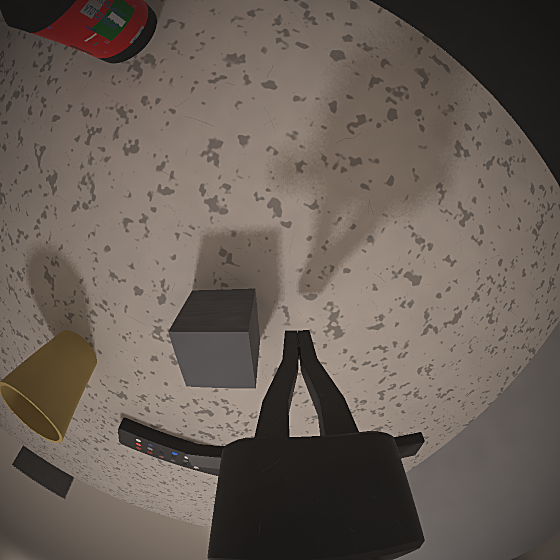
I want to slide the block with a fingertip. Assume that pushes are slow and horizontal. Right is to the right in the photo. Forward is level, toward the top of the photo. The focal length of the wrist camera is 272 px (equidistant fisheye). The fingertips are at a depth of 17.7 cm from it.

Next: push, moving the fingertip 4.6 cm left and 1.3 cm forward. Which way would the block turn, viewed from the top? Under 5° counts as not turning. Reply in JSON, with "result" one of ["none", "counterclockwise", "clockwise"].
{"result": "counterclockwise"}

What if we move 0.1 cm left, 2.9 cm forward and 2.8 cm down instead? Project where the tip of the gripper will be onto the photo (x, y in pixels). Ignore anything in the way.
(293, 279)

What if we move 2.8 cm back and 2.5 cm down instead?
(294, 345)

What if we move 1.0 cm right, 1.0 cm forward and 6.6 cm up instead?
(327, 403)

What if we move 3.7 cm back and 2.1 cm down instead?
(293, 357)
